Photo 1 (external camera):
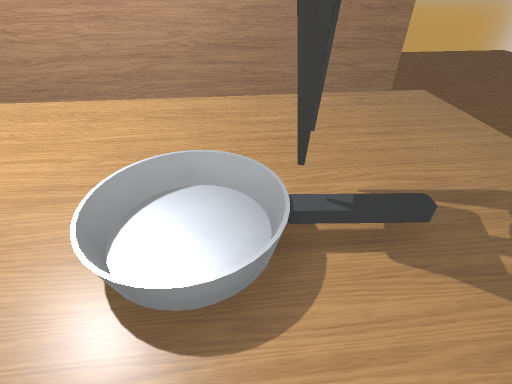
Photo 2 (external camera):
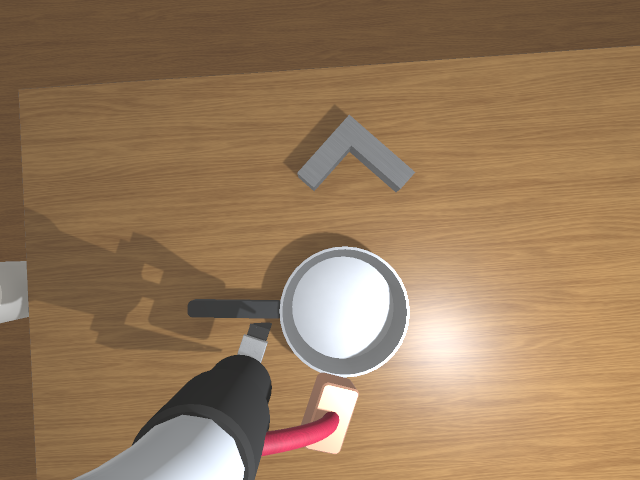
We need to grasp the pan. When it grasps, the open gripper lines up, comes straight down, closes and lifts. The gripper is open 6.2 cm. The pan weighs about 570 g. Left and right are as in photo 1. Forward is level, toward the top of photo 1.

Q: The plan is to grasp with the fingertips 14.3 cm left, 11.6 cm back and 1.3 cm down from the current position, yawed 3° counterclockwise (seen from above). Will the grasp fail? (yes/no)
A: yes
